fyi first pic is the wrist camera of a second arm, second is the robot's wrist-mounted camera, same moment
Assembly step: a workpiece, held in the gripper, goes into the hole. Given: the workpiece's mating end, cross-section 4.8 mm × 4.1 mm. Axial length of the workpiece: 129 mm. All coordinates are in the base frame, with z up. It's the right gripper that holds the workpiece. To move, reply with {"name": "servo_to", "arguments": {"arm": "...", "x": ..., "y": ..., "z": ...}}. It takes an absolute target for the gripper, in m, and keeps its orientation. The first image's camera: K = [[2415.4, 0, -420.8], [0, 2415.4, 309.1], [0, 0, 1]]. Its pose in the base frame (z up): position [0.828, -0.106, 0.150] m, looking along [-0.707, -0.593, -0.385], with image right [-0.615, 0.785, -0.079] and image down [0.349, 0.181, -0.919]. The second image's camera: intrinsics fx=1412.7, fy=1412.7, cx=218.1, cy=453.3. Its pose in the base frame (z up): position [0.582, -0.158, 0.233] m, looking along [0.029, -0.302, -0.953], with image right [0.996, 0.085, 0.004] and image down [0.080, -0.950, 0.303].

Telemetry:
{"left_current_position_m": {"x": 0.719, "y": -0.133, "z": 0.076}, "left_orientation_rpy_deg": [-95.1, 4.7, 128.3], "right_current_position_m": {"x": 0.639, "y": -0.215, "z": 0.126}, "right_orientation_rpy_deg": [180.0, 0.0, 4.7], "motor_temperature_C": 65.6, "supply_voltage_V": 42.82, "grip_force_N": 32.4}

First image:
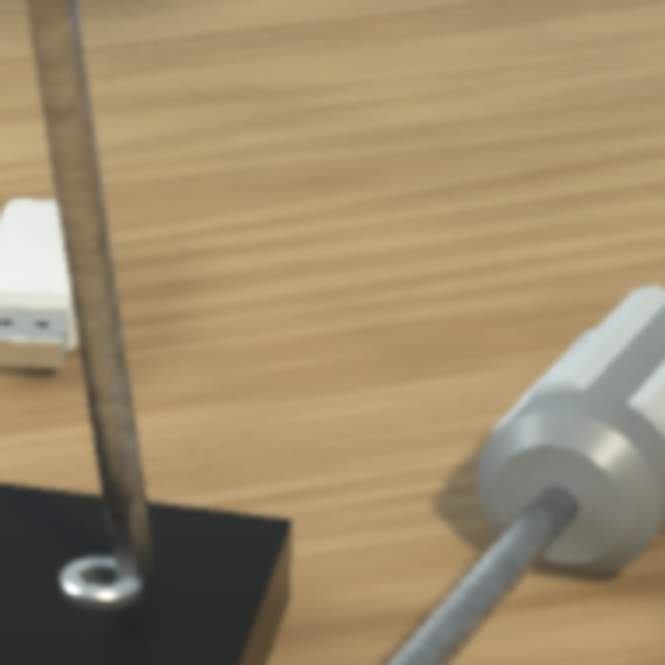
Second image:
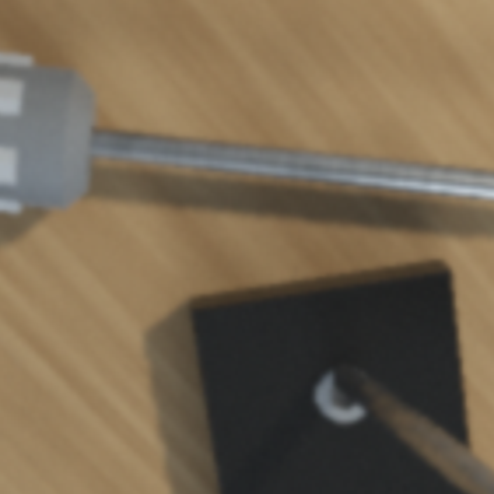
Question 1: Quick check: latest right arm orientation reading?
[180.0, 0.0, 4.7]
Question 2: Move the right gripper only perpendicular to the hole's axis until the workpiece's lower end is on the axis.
{"name": "servo_to", "arguments": {"arm": "right", "x": 0.640, "y": -0.219, "z": 0.126}}
